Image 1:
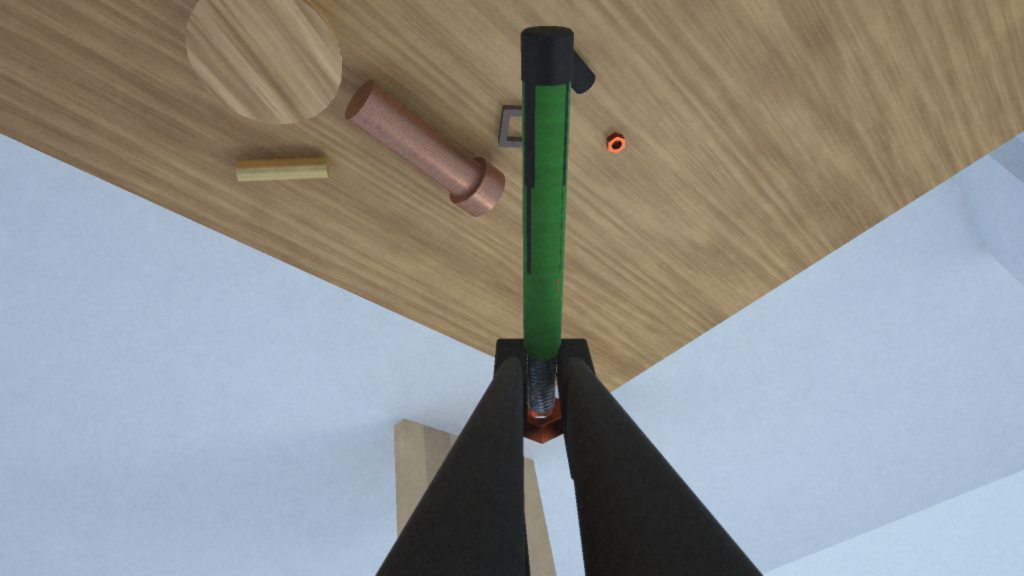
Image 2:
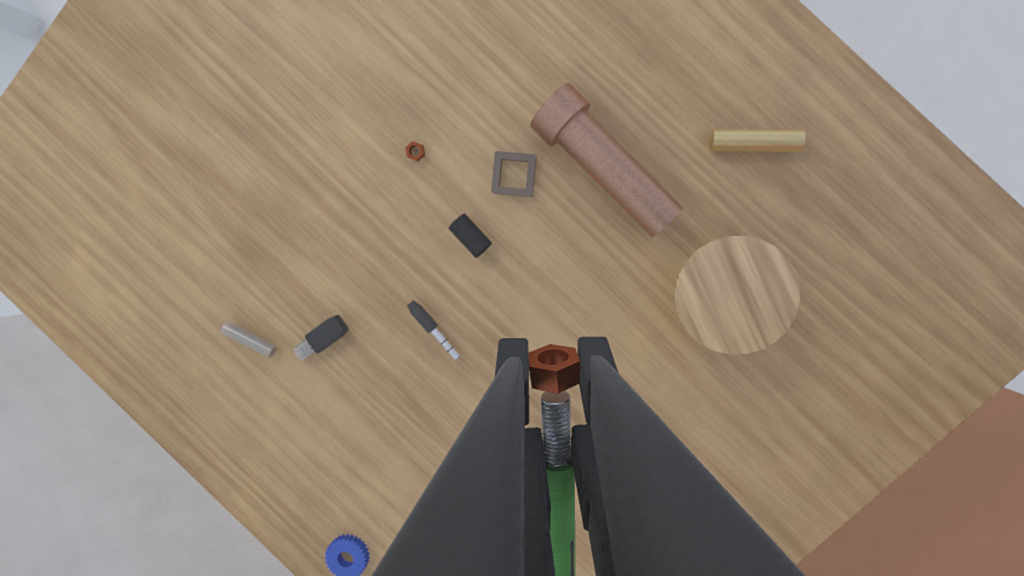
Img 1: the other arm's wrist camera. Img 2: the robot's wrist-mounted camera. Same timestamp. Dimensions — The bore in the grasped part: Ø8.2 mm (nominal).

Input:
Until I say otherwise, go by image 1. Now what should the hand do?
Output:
Swing the grasped part's tail end 3° to the left and 2° further from the camera, pivoting on its leading end. Shift the grasped part 2 mm nearer to the camera. Then guide it straight on.
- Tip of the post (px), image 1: (541, 403)
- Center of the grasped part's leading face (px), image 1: (540, 408)
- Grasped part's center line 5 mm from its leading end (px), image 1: (541, 421)
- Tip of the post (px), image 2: (555, 396)
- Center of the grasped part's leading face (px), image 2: (554, 379)
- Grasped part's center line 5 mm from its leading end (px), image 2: (553, 362)
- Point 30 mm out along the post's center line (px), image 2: (553, 288)
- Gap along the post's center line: 4 mm
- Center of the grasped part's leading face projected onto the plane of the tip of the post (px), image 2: (555, 392)
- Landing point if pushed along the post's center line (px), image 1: (540, 398)
